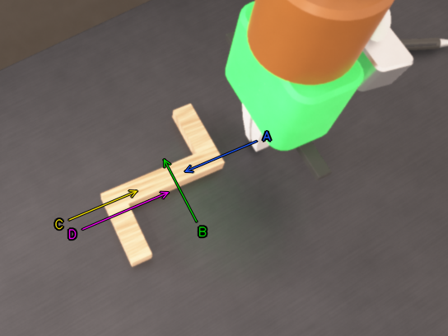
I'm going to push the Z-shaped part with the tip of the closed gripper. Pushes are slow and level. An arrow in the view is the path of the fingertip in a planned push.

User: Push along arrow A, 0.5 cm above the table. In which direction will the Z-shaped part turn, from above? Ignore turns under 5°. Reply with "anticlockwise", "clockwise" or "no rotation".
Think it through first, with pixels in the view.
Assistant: The push goes from (256, 141) to (185, 171).
In the view, it goes mostly left.
The center of mass is at (163, 180).
The push's line passes through the center of mass.
Pushing left, through the center of mass, slides it with almost no turn.
Answer: no rotation
